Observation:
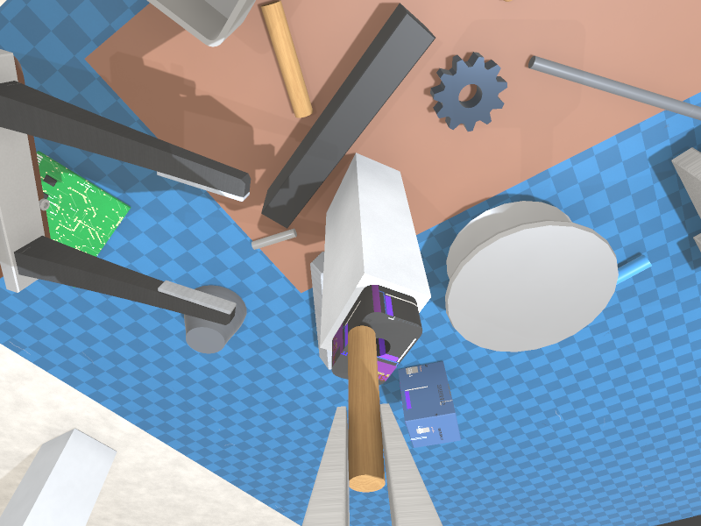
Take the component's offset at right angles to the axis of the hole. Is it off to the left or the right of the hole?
left
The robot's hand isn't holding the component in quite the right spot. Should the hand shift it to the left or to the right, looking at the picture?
It should shift it to the right.
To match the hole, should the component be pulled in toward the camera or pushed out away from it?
Pushed out
